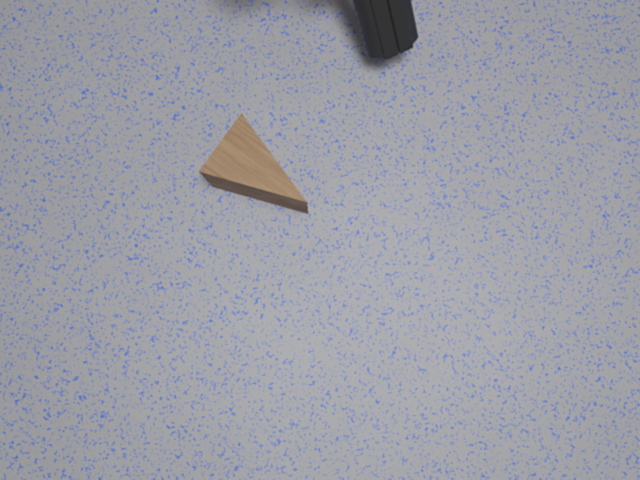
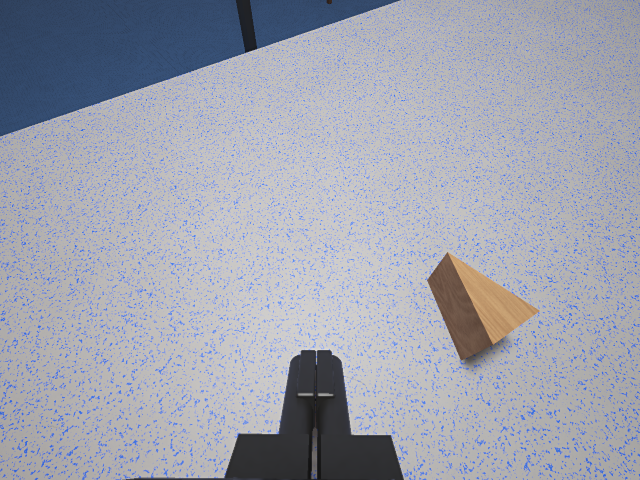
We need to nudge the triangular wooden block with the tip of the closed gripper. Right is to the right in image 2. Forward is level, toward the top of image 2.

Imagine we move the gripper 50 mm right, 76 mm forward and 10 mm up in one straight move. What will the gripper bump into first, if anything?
Nothing

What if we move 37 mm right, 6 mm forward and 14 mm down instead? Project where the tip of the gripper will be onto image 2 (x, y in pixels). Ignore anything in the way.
(386, 357)

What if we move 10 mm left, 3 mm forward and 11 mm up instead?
(294, 353)

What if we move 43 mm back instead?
(315, 478)

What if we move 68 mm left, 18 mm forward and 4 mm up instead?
(180, 322)
